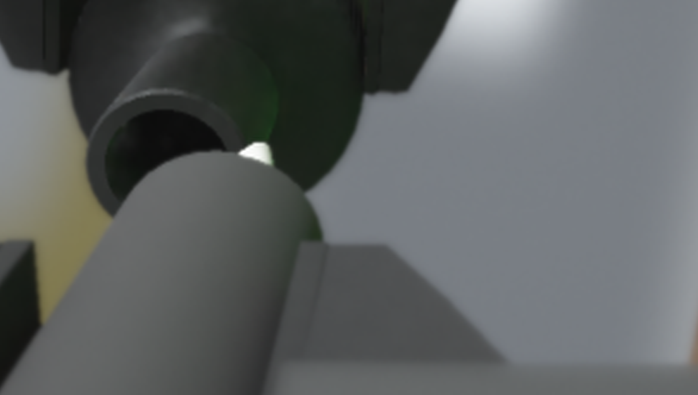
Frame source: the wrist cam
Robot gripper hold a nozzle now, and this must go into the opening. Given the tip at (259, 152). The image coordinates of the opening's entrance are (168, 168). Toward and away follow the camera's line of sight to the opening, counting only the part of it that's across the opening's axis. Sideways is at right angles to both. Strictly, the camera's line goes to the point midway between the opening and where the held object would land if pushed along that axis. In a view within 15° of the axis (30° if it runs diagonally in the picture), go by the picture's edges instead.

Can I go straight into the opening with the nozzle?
No. Move the nozzle 0.008 m left and 0.006 m away from the camera. Then guide it straight in.
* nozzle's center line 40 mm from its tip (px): (172, 366)
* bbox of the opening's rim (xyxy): [104, 109, 230, 224]
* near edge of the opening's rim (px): (193, 115)
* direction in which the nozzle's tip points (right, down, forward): [-0.06, -0.28, 0.96]
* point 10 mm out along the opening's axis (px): (144, 208)
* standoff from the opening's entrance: 0.000 m
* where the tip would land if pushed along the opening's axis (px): (259, 151)
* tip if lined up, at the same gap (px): (167, 168)
